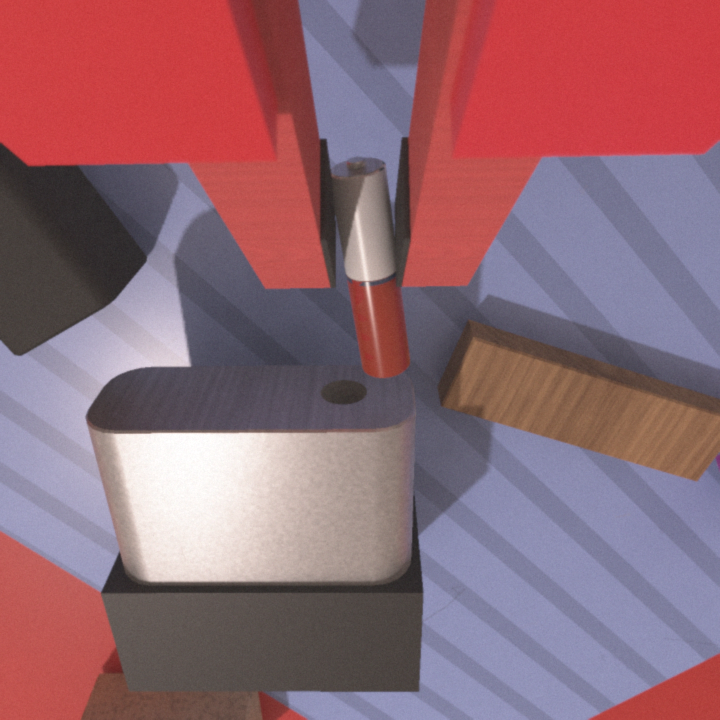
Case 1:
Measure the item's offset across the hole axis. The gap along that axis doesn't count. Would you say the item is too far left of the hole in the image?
No

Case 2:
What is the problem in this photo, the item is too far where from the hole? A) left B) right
B

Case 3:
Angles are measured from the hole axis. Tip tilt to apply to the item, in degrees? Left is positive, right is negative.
+7°

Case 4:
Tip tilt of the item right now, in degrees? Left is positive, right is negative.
-7°

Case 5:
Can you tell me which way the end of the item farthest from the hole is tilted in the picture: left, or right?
Left

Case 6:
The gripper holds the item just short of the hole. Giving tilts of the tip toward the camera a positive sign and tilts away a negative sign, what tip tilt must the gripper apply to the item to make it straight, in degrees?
+6°

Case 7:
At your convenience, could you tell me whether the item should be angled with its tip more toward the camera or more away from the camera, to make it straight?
Toward

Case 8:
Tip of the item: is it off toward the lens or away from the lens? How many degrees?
Away from the lens, 6°

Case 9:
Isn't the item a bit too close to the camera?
Yes
